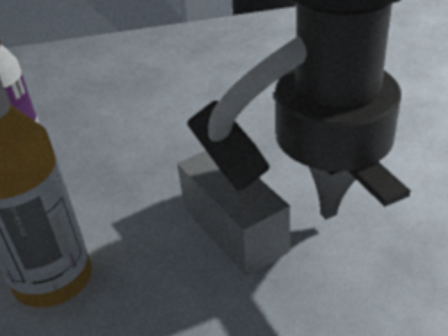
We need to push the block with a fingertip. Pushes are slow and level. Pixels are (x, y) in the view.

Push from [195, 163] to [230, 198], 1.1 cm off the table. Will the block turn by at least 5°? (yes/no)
yes
